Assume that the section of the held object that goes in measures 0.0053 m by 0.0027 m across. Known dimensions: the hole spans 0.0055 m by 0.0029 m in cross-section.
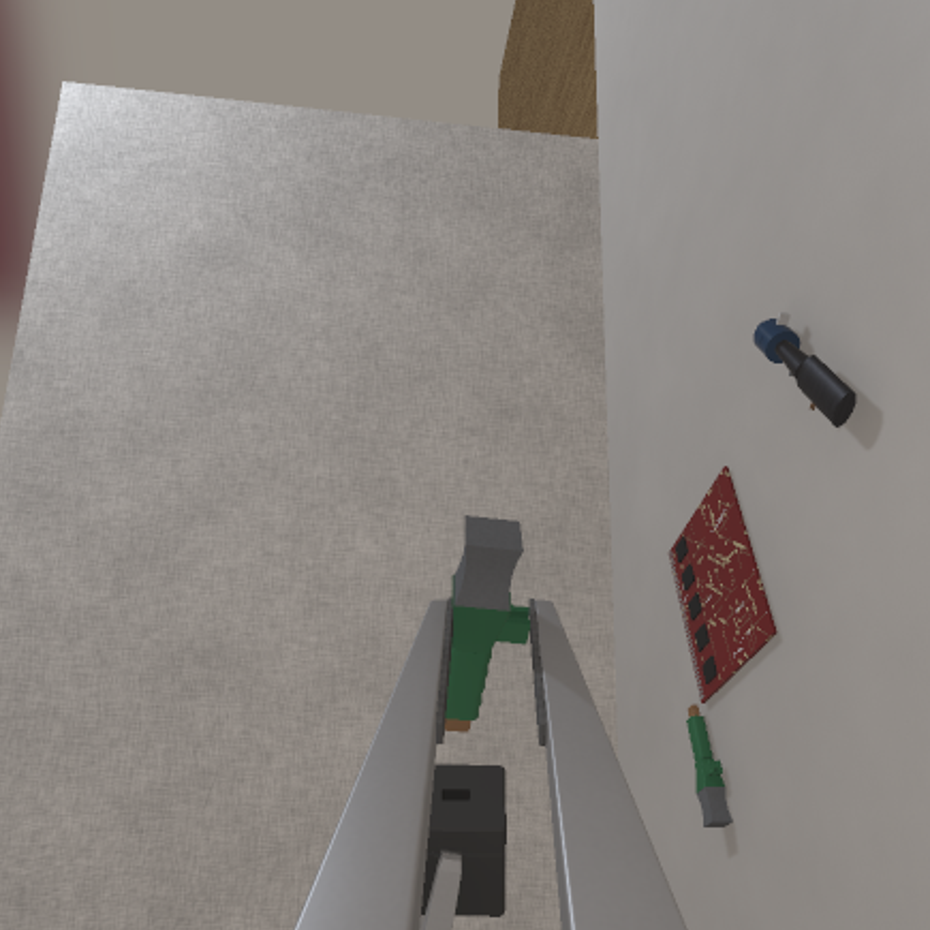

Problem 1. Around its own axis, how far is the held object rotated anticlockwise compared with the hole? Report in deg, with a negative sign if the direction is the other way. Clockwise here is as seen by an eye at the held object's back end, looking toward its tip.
+3
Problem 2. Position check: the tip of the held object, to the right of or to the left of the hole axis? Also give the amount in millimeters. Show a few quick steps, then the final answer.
Tip at [455, 726], hole at [455, 794]
Gap along the axis ≈ 15.8 mm
Pushed straight in, it lands at [456, 788]
Its miss has a component of 0.8 px to the right
Scale that way ≈ 5.03 px/mm
Offset = 0.8 / 5.03 = 0.2 mm
Answer: right, 0.2 mm
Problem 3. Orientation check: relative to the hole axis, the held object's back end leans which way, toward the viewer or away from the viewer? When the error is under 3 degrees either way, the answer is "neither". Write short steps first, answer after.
If it were straight, the held object would be seen about 49° from end-on
It's seen about 41° from end-on
Its back end leans 49 - 41 = 8° toward the viewer, so its tip points away from the viewer
Answer: toward
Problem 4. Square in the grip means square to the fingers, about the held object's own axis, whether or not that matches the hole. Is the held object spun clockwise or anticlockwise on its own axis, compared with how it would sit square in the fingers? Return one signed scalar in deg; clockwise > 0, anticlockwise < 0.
-3
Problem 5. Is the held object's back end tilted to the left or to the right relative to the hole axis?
right
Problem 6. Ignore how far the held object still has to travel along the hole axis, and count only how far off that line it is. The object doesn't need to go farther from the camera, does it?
No, it doesn't.
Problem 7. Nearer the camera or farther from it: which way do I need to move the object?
Nearer the camera.
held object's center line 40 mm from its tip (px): [487, 560]
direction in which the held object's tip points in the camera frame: [-0.14, 0.84, 0.53]
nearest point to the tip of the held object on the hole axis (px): [454, 732]
